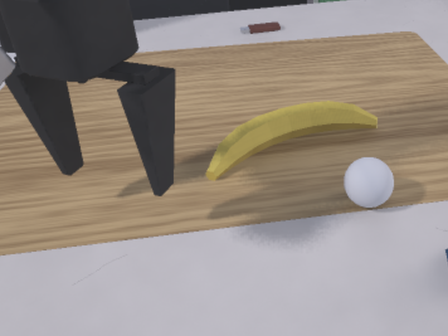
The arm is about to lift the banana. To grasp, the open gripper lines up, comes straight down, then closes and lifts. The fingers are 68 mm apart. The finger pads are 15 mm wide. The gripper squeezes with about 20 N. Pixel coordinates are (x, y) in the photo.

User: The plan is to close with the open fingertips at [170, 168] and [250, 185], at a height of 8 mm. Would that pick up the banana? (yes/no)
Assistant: no
